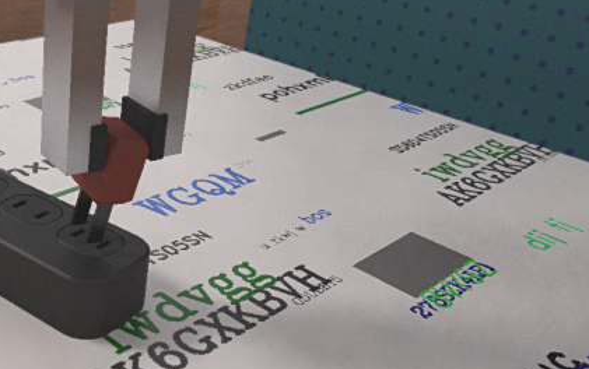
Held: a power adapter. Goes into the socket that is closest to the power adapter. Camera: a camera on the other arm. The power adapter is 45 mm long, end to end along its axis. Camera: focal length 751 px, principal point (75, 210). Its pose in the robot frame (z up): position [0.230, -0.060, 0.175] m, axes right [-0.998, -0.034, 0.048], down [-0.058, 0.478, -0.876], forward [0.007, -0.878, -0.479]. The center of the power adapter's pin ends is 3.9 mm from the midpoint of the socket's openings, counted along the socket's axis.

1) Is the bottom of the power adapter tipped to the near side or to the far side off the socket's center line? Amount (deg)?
1° to the near side
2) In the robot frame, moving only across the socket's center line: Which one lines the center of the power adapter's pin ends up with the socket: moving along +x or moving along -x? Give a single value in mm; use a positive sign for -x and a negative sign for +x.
2.3
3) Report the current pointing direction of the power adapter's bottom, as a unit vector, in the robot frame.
[0.21, 0.01, -0.98]
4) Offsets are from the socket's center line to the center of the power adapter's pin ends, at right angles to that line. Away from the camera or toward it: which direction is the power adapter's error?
Toward the camera.
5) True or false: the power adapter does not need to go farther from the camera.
False
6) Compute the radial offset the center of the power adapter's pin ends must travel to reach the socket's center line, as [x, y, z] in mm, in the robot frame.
[-2.3, -2.9, 0.0]
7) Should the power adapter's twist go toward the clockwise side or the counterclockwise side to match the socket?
counterclockwise
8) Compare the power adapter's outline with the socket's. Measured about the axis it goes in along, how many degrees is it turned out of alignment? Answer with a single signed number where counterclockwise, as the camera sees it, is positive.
-19 degrees
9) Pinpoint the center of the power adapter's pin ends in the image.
(85, 233)
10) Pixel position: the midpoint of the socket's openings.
(90, 238)
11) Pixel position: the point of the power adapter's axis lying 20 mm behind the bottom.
(99, 188)
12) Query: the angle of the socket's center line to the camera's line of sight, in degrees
59
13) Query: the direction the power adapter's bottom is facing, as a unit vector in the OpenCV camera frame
[-0.25, 0.85, 0.46]
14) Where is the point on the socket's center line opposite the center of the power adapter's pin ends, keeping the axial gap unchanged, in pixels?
(91, 229)
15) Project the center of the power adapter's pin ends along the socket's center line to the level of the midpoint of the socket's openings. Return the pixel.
(84, 242)
